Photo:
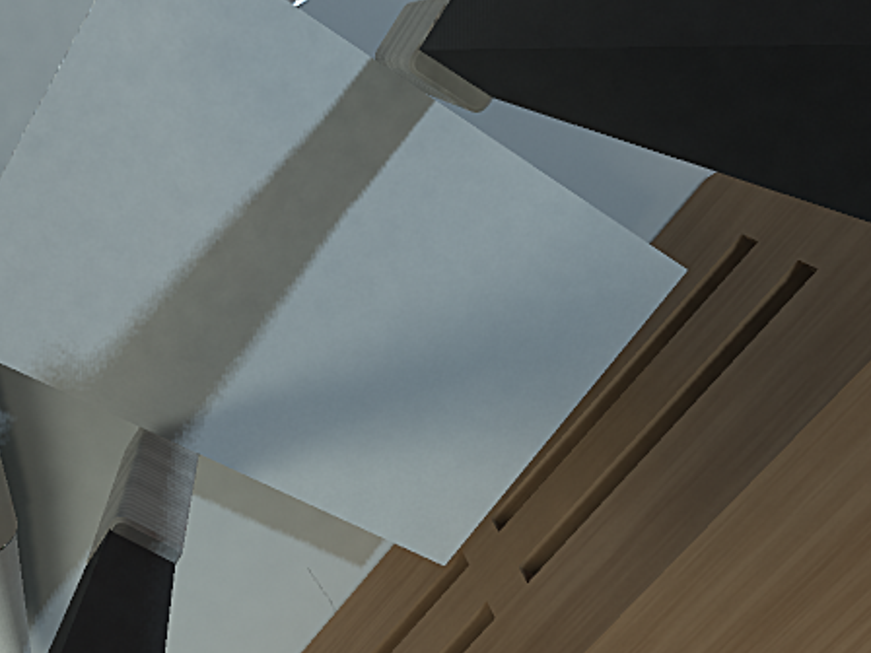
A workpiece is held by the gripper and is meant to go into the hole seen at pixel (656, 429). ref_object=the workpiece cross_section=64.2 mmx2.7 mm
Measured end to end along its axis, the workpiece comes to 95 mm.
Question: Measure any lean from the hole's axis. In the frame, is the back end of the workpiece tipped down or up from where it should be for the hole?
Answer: down
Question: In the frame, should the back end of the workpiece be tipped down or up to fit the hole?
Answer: up
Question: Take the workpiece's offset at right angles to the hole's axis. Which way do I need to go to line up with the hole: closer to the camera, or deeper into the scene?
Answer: Closer to the camera.
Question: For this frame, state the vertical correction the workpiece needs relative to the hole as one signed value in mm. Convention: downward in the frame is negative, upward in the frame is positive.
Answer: +7.8 mm
